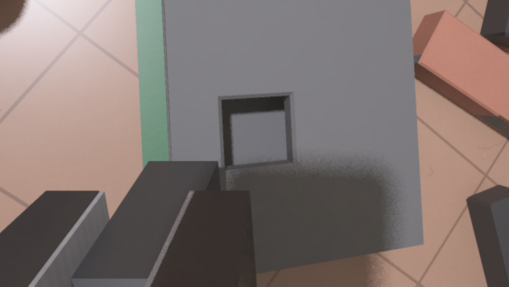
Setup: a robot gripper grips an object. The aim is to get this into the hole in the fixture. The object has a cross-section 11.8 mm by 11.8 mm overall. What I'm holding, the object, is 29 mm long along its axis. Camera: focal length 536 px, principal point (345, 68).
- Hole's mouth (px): (258, 132)
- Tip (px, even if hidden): (188, 188)
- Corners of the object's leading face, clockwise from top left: (155, 162), (214, 162), (219, 212), (162, 212)
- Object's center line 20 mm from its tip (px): (149, 268)
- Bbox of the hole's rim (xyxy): [221, 95, 294, 170]
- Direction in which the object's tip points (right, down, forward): [0.00, -0.35, 0.94]
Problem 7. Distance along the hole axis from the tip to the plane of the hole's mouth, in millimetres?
Hard to tell from nearly end-on: about 2 to 14 mm. A look from the side would help.
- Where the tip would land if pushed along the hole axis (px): (186, 184)
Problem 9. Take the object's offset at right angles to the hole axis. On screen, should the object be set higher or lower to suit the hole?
higher
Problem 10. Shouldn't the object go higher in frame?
Yes
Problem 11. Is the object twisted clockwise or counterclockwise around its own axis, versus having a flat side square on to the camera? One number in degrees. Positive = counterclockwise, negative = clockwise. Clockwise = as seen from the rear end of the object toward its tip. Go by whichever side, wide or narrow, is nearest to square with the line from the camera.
27.5
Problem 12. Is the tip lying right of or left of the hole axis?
Left
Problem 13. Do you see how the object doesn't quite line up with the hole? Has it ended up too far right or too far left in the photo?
It's ended up too far left.
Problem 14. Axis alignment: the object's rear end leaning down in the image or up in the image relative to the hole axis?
Down
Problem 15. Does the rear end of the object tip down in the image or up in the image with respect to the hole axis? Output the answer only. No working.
Down
